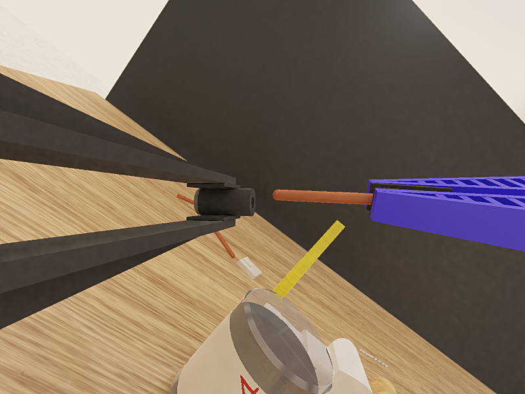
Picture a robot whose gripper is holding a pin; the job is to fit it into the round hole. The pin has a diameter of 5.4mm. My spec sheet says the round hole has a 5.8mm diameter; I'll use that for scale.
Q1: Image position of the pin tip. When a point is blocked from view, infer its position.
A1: (272, 194)
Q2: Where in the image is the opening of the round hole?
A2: (252, 202)
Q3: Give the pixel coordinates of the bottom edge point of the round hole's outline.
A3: (252, 208)
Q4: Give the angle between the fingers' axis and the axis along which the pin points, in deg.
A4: 2 degrees
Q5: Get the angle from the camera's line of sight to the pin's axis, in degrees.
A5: 83 degrees
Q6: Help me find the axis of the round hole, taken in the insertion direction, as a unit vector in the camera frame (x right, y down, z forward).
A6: [-0.98, -0.01, 0.18]
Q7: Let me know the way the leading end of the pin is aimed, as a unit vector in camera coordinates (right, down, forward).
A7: [-0.99, -0.05, 0.16]
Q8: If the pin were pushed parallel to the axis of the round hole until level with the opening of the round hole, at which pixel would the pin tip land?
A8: (253, 194)
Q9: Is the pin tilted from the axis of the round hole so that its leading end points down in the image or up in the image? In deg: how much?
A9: up, 2 degrees
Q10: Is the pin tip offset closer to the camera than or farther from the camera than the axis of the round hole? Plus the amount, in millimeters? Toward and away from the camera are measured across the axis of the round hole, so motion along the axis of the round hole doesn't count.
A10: Unclear from this view: somewhere between 6 mm closer and 4 mm farther. I'd look again from closer, or from another side.
